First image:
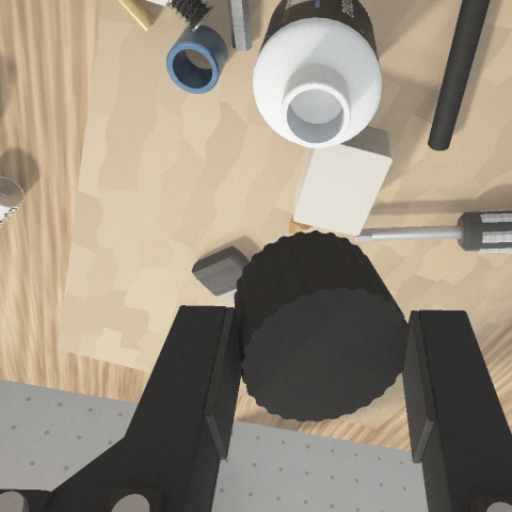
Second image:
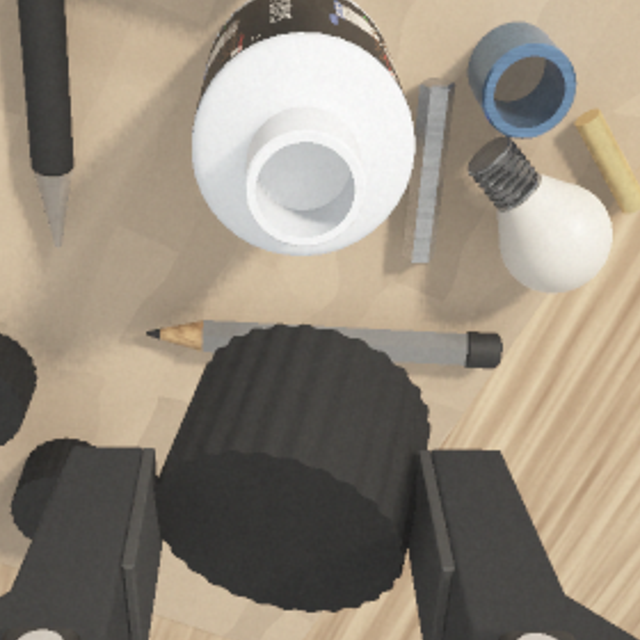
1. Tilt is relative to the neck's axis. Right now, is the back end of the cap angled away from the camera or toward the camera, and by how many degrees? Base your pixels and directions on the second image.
Away from the camera, 12 degrees
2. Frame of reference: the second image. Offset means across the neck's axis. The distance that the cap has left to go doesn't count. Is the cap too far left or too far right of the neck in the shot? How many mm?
Left, 0.6 mm
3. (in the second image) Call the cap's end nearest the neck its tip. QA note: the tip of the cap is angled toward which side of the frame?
Right
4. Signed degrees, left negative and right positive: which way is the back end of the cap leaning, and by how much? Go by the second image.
-15°
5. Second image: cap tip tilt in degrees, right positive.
15
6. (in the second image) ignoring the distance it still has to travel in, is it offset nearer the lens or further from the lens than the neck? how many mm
nearer the lens, 0.8 mm
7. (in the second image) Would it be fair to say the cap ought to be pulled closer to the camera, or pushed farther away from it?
pushed
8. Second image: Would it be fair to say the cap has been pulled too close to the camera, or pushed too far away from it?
pulled
